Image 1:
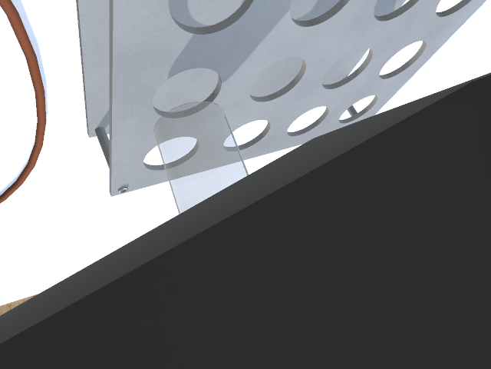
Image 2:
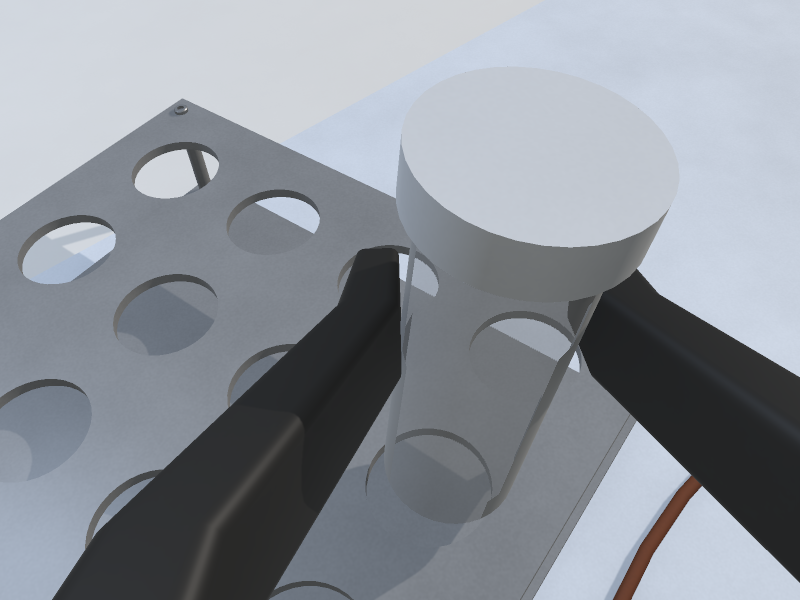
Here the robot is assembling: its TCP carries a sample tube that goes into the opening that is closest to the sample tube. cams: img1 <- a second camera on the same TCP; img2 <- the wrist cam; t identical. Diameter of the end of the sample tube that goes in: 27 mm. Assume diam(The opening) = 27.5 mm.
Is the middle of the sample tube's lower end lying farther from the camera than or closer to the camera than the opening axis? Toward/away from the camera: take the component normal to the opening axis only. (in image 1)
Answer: Farther
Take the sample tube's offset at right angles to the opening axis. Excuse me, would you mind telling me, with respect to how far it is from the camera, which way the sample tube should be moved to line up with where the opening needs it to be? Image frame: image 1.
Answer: Nearer the camera
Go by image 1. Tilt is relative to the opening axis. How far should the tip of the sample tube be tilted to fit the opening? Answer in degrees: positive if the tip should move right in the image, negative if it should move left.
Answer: -6°
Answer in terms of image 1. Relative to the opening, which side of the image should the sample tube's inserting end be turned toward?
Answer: Left
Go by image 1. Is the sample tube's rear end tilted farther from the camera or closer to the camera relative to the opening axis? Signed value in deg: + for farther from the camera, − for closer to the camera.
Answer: 1
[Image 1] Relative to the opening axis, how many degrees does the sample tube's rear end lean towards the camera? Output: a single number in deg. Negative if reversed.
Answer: -1
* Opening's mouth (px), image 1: (188, 94)
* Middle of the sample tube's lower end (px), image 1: (189, 121)
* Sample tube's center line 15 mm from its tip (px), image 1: (201, 156)
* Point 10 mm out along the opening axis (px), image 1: (198, 116)
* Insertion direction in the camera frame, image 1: [-0.44, -0.85, 0.30]
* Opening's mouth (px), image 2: (428, 484)
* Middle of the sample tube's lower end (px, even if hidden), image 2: (448, 462)
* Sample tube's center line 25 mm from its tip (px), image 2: (466, 398)
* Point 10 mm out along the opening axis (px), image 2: (428, 463)
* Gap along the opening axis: 9.7 mm
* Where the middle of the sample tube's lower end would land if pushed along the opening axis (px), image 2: (447, 482)
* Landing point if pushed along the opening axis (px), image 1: (179, 101)
